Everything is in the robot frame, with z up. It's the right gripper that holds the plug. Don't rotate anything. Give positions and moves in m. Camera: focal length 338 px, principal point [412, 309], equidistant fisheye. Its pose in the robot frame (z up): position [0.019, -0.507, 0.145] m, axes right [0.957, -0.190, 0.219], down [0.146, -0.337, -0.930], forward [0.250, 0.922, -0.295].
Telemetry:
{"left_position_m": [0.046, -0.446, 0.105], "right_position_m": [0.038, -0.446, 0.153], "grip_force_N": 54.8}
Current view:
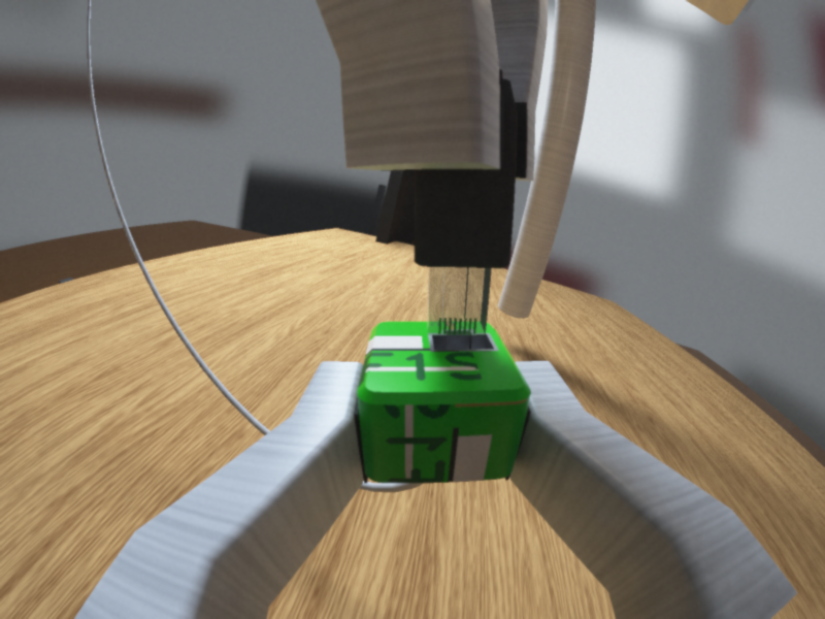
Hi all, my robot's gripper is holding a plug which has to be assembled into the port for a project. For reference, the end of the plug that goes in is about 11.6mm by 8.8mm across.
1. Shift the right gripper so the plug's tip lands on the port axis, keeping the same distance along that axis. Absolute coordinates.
[0.039, -0.447, 0.153]
